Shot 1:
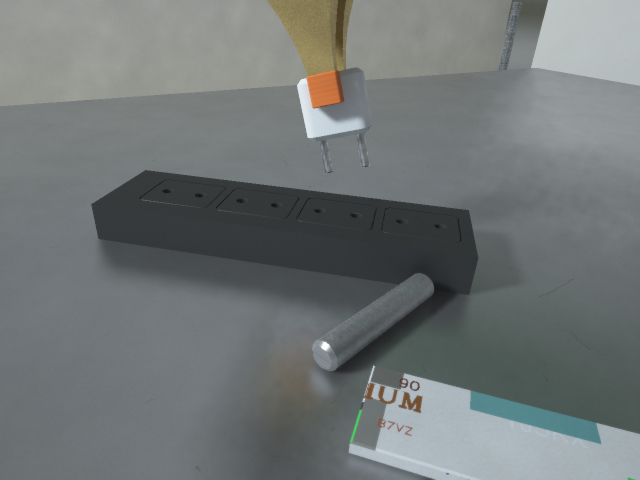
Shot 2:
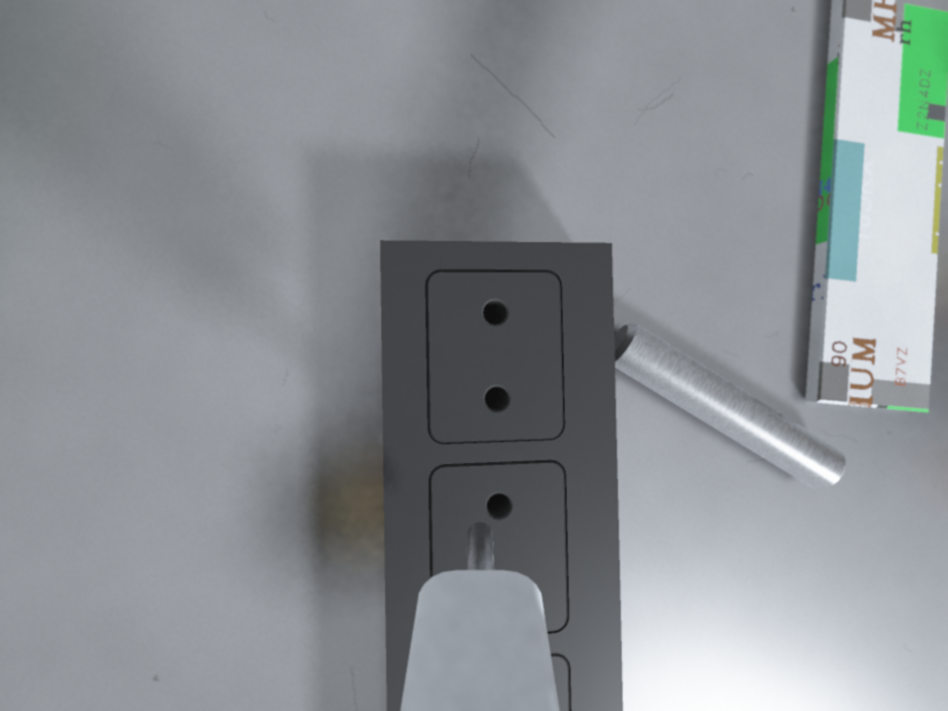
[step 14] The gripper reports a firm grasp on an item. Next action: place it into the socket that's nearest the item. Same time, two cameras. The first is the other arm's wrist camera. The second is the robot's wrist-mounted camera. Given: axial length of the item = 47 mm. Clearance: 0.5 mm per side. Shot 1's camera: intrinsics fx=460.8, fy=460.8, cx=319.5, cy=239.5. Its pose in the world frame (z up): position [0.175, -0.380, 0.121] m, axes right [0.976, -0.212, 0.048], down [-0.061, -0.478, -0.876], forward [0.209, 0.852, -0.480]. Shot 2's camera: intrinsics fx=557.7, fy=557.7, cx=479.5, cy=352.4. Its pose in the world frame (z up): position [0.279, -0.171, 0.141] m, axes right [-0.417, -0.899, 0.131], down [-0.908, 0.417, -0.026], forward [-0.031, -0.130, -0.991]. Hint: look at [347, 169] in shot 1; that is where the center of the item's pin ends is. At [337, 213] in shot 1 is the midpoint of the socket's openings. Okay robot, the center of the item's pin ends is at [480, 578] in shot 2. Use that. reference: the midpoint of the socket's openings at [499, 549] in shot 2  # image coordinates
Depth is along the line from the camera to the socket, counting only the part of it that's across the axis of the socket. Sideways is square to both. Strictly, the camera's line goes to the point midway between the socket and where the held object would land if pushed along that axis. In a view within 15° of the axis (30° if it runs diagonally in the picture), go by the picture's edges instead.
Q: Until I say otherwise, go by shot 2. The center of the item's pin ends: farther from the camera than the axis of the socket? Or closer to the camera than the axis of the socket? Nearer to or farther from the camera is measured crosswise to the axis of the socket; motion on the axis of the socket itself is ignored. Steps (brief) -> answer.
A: Shot 2: tip at [480, 578], socket at [499, 549]
Shot 1: tip at [347, 169], socket at [337, 213]
Let g be the gap along the axis, d the offset away from shot 2's camera, and s the offset to the right in shot 2
s ≈ -5.8 mm
In shot 2 it looks 2.6 mm out along the axis: 0.35 g + 0.94 d + 0.06 s = 2.6
In shot 1 it looks 22.3 mm out along the axis: 0.9 g - 0.11 d - 0.41 s = 22.3
Solving: g = 21.5 mm, d = -4.9 mm
Final answer: Closer

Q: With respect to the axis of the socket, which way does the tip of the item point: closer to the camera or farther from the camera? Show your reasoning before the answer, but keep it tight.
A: Tip at [480, 578]
20 mm back along its center line: [480, 668]
If it were straight, that would be at [498, 631]
The difference has a component of 28.4 px farther from the camera
At about 6.87 px/mm, that's 28.4 / 6.87 = 4.1 mm
Its back end leans asin(4.1 / 20) = 12° that way, so its tip points closer to the camera
Final answer: Closer

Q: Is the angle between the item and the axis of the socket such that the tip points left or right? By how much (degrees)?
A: 13° right

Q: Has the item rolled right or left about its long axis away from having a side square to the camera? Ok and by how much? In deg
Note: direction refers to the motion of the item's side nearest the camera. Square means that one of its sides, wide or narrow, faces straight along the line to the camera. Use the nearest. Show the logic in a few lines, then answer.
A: Across its tip, its midline runs from [468, 578] to [491, 578]
Square to the camera, that would run from [468, 578] to [491, 578]
So it's rolled about 0°
Final answer: 0°

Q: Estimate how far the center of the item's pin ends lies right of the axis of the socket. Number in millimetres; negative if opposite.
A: -5.8

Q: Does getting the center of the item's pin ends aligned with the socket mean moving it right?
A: Yes
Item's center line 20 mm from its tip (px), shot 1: [339, 129]
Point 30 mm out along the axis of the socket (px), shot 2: [530, 608]
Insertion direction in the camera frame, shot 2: [-0.13, 0.03, 0.99]
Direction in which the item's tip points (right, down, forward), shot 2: [0.00, -0.25, 0.97]
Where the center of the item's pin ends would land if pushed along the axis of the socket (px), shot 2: [467, 541]
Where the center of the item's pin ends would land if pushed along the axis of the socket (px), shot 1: [344, 207]

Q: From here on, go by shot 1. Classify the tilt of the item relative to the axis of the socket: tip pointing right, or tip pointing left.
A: Right

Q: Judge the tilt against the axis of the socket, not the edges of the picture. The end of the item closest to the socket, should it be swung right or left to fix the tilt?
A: It should be swung left.
